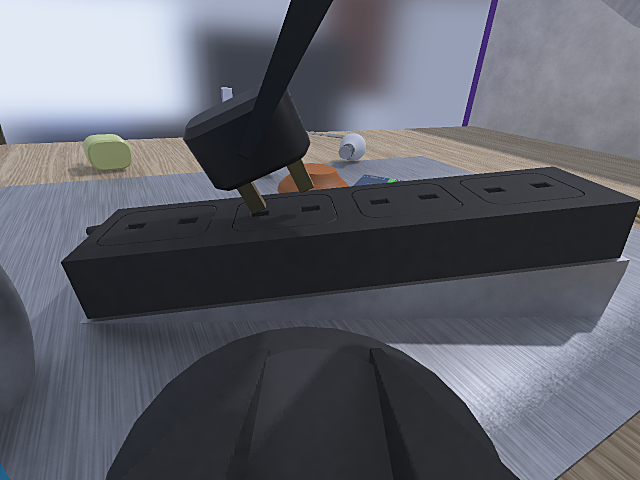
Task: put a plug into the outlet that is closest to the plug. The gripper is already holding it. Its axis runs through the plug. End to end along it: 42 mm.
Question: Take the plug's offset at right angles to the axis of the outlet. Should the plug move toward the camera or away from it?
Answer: away
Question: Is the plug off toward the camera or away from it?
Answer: toward
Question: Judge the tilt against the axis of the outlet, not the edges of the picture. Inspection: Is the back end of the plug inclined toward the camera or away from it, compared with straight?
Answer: The back end is inclined 6.9° toward the camera.
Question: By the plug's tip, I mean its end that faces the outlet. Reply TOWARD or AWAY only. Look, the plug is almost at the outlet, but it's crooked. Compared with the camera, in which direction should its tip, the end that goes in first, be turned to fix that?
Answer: TOWARD
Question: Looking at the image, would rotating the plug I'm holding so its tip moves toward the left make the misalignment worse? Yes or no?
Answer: No
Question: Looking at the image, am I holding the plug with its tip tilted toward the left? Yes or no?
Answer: No
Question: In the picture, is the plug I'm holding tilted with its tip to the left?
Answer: No
